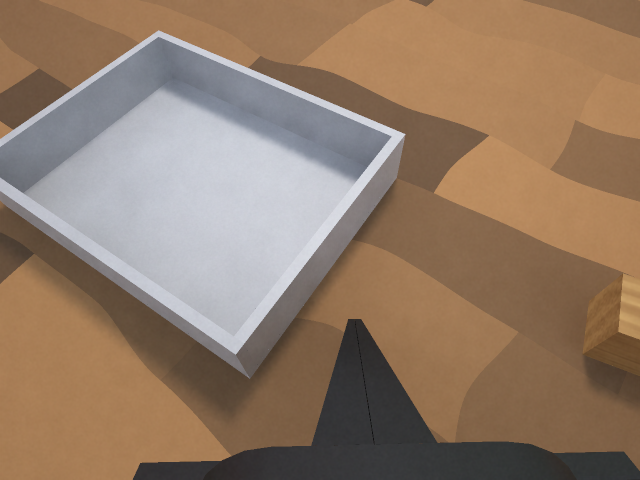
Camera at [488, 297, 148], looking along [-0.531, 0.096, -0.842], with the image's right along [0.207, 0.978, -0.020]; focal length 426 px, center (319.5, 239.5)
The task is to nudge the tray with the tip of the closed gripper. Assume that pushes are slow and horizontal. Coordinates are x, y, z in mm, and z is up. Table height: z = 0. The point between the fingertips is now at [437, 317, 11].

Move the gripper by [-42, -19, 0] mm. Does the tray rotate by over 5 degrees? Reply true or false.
false
